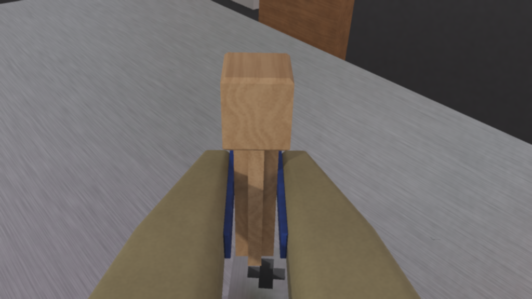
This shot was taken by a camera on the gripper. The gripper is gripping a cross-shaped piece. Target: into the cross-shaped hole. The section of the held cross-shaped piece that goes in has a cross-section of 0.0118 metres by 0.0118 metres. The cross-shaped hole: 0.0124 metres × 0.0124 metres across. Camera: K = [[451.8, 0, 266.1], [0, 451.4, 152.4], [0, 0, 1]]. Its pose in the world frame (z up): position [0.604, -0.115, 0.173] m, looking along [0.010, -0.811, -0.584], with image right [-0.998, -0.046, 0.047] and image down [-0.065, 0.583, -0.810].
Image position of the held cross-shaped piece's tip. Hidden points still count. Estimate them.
(254, 251)
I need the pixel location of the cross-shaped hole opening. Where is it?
(266, 273)
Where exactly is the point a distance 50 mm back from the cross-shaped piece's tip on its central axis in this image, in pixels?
(256, 112)
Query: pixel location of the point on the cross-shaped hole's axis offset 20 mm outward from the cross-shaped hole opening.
(269, 230)
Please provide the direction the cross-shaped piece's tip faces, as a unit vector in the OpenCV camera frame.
[-0.03, 0.82, 0.57]
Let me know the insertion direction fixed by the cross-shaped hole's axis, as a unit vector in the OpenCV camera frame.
[-0.05, 0.81, 0.58]
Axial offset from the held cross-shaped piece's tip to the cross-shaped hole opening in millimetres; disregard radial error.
11.2 mm
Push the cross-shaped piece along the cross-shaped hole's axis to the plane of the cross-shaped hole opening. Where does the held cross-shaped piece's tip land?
(253, 274)
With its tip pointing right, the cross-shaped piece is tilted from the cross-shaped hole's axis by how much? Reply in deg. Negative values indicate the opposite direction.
1.3
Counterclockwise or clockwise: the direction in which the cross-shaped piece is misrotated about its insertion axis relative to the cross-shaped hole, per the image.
counterclockwise
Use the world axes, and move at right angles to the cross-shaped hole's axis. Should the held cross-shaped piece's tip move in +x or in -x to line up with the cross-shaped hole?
-x
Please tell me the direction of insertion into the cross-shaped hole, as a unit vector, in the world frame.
[0.00, 0.00, -1.00]
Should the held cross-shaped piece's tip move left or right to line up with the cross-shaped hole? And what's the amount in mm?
Right, 4.2 mm
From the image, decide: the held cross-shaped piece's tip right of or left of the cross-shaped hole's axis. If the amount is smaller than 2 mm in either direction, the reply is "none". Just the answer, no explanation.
Left
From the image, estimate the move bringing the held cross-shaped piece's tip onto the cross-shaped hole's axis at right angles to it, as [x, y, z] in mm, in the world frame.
[-4.2, -1.0, 0.0]
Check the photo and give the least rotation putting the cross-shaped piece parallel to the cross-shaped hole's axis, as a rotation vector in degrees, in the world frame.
[-1, -1, 0]
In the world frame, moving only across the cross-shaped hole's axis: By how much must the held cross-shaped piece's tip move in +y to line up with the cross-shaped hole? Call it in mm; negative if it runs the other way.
-1.0
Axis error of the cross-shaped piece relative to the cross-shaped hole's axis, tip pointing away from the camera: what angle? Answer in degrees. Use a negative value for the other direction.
-1.2
